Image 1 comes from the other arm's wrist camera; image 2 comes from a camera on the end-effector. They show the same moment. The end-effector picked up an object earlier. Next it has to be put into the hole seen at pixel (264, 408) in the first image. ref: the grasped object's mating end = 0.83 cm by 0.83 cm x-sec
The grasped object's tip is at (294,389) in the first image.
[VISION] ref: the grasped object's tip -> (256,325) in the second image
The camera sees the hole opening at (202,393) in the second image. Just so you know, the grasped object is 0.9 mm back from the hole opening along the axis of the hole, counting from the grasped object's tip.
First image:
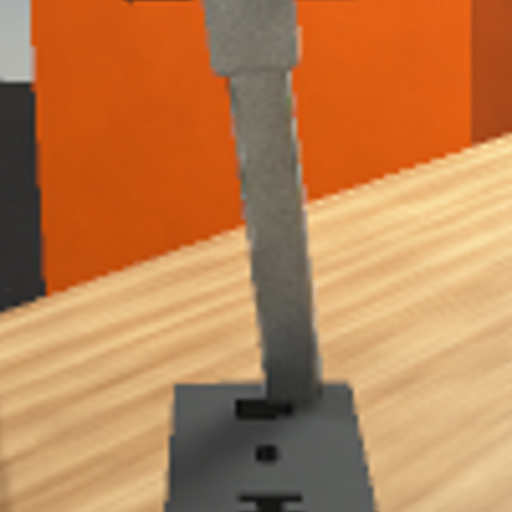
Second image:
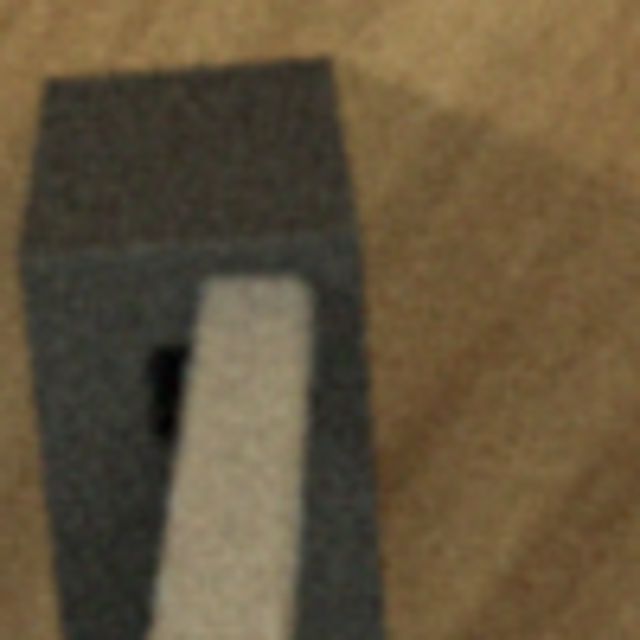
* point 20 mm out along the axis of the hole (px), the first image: (262,272)

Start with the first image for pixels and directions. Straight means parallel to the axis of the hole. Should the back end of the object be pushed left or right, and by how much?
Right, 5.1°

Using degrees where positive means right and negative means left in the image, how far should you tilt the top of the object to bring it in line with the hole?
5.1°
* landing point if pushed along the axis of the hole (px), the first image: (294,394)
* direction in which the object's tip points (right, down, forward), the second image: [0.11, -0.45, 0.89]

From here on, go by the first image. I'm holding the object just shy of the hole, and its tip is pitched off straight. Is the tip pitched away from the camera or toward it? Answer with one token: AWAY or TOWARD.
AWAY

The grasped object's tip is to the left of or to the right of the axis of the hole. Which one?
right

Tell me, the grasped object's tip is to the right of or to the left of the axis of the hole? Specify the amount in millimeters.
right, 4 mm
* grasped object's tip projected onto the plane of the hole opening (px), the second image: (255,320)

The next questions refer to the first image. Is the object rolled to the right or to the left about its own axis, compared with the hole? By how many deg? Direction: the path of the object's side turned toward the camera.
left, 3.9°

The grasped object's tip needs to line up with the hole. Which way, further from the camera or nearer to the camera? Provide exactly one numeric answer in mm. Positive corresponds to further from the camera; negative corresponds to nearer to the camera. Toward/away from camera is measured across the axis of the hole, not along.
-6

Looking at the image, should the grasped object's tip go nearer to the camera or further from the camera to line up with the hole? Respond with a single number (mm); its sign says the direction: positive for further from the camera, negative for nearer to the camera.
-6
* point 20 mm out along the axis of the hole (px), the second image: (205,522)
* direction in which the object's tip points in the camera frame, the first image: [0.14, 0.88, 0.45]

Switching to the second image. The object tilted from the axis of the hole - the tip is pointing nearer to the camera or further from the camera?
nearer
